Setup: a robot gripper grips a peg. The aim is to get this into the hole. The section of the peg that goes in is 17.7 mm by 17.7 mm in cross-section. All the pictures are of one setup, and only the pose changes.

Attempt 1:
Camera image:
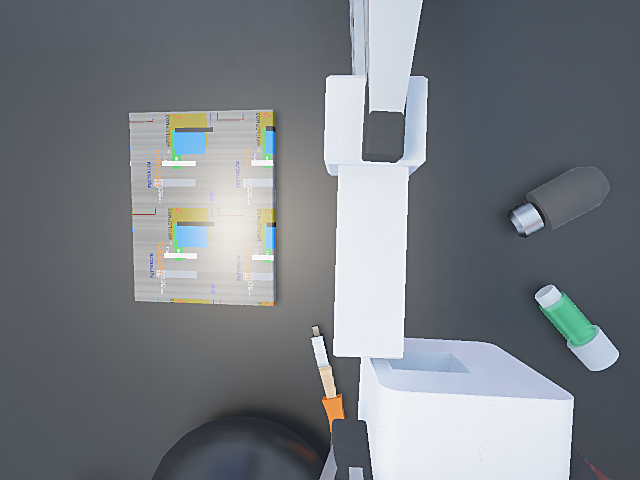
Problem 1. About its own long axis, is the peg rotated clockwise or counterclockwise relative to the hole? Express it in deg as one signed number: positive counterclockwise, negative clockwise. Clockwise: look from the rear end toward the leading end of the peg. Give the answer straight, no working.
-3

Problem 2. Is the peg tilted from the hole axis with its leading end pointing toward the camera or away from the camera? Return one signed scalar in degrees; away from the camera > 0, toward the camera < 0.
0

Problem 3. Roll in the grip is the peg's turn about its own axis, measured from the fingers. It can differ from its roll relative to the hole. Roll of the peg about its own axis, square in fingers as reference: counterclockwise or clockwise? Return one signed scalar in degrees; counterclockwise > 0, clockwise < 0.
-3

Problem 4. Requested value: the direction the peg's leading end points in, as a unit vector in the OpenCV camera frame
[-0.03, 1.00, 0.01]

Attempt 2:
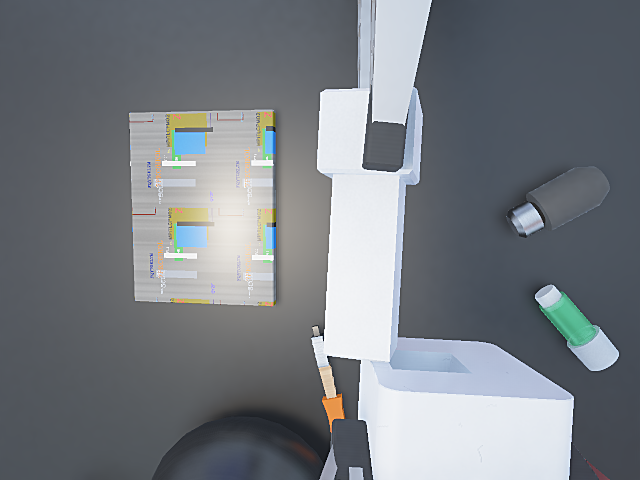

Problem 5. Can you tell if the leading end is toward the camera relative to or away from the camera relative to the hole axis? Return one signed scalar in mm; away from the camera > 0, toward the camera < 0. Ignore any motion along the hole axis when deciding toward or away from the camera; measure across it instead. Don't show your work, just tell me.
1

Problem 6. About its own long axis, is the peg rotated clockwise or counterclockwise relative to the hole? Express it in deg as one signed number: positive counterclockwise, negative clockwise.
-15

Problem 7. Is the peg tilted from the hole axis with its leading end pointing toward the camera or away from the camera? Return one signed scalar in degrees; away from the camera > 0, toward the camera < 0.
0

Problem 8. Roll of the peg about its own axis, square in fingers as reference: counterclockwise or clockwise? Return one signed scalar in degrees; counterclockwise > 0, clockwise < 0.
-15

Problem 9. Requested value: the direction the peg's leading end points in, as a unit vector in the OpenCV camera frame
[-0.05, 1.00, 0.01]

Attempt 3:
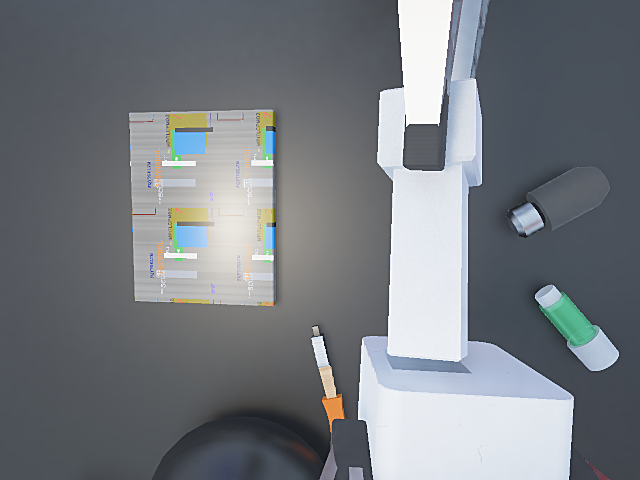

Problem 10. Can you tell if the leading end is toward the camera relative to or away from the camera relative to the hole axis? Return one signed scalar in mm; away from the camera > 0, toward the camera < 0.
-5

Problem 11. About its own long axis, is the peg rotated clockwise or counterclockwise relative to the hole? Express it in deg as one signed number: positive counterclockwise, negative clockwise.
-23

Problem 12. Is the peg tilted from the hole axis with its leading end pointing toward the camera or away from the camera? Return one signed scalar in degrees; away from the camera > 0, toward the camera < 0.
-10

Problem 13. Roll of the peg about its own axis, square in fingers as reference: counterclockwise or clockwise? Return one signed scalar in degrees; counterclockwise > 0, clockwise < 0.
0

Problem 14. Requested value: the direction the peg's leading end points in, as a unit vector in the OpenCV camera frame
[-0.06, 0.99, -0.16]

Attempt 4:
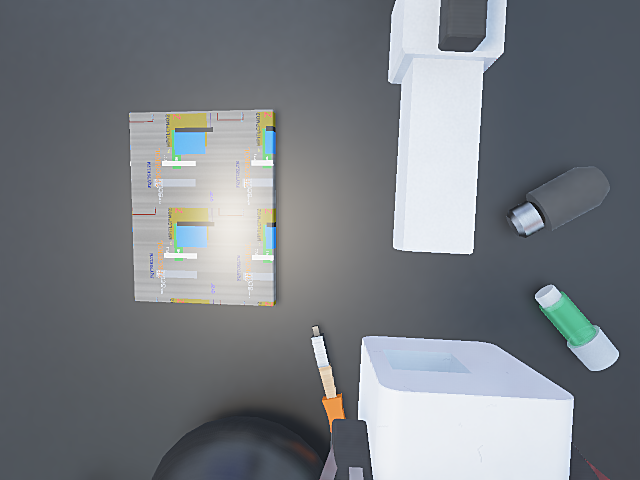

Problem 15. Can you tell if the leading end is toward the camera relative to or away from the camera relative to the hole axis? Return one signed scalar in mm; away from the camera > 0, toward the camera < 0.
0

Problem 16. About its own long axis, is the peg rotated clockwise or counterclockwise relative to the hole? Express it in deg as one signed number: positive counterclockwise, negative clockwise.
0

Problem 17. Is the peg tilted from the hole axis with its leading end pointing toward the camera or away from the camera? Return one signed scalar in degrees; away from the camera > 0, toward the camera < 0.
0

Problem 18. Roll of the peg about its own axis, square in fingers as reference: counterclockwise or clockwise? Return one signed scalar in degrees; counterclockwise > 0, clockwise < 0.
0

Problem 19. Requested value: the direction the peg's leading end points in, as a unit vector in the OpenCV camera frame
[-0.05, 1.00, 0.01]

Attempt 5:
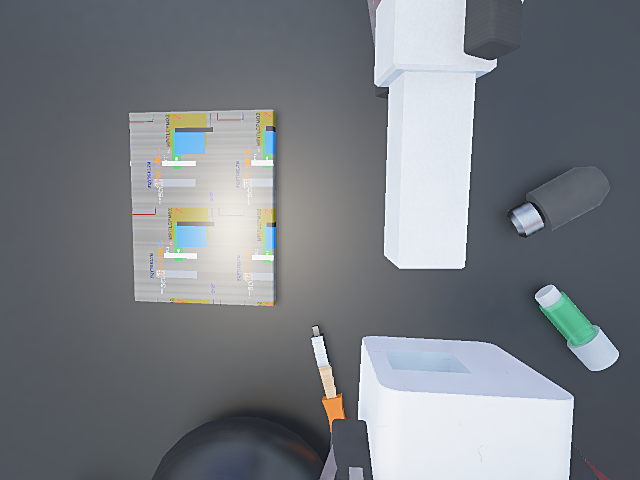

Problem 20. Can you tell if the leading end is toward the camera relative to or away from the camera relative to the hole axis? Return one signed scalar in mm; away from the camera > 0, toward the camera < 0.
2

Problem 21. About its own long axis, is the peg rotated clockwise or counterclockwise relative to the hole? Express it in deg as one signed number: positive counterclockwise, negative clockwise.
4

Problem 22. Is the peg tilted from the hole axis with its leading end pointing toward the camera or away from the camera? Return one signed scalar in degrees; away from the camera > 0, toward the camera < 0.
8

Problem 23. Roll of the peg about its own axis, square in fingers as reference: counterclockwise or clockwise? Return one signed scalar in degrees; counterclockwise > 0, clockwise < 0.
-21

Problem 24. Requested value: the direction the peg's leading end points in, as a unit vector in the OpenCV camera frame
[-0.01, 0.99, 0.15]

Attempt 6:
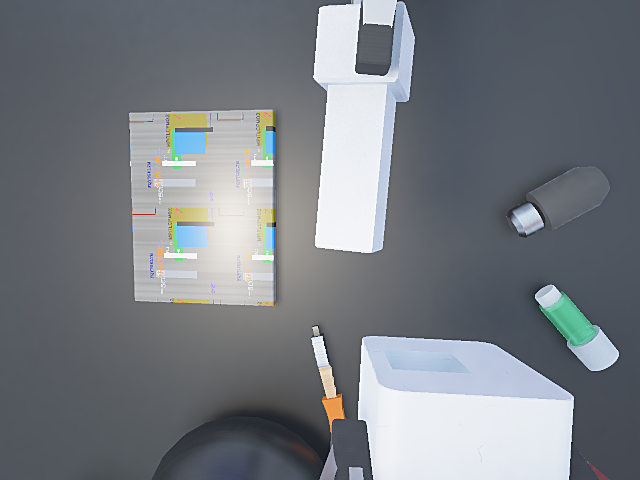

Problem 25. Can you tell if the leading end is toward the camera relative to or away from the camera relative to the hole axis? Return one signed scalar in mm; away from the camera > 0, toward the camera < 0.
18

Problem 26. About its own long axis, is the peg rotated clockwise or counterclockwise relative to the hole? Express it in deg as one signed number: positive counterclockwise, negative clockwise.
-17

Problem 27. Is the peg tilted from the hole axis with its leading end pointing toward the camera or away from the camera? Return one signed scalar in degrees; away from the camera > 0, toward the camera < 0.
3

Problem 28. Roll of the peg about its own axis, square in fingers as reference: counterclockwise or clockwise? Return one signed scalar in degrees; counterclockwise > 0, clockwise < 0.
-17

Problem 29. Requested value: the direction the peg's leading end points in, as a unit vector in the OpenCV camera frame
[-0.08, 0.99, 0.06]
